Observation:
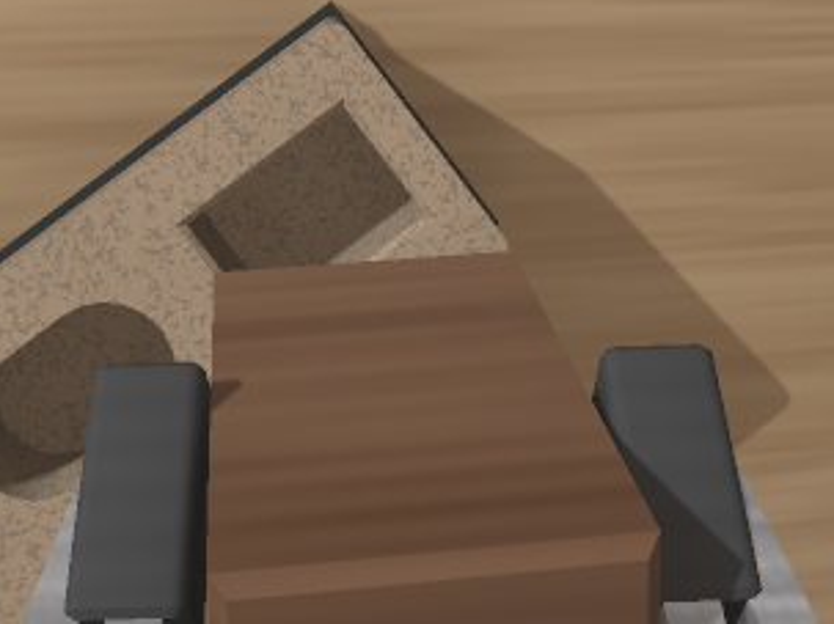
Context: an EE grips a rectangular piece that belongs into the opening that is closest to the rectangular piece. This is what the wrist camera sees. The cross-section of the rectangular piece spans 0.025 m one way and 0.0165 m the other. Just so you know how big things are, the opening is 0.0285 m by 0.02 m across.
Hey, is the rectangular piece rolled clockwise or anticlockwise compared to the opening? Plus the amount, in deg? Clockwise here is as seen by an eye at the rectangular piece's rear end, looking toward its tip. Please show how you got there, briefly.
Across its tip, its midline runs from (231, 358) to (499, 336)
Matched to the opening, that would run from (258, 426) to (475, 268)
So it's rolled about 34° clockwise
Answer: 34 degrees clockwise

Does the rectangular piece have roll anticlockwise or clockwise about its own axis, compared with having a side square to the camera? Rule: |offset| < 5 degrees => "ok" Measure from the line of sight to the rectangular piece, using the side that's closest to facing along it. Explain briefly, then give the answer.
Across its tip, its midline runs from (231, 358) to (499, 336)
Square to the camera, that would run from (234, 379) to (497, 316)
So it's rolled about 9° clockwise
Answer: clockwise

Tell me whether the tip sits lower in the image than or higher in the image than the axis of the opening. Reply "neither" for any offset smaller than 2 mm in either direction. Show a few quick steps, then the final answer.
Tip at (366, 347), opening at (306, 221)
Gap along the axis ≈ 79.1 mm
Pushed straight in, it lands at (346, 191)
Its miss has a component of 29.2 px toward the top of the picture
Scale that way ≈ 6.91 px/mm
Offset = 29.2 / 6.91 = 4.2 mm
Answer: higher

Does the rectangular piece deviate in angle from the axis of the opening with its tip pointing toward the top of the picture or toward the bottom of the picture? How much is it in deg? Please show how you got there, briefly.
Tip at (366, 347)
30 mm back along its center line: (415, 571)
If it were straight, that would be at (384, 485)
The difference has a component of 90.8 px toward the bottom of the picture
At about 15.98 px/mm, that's 90.8 / 15.98 = 5.7 mm
Its rear end leans asin(5.7 / 30) = 11° that way, so its tip points toward the top of the picture
Answer: 11 degrees up
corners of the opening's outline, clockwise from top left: (185, 226), (343, 106), (426, 216), (269, 335)
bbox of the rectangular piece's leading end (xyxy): [226, 257, 500, 437]
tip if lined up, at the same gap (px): (297, 398)
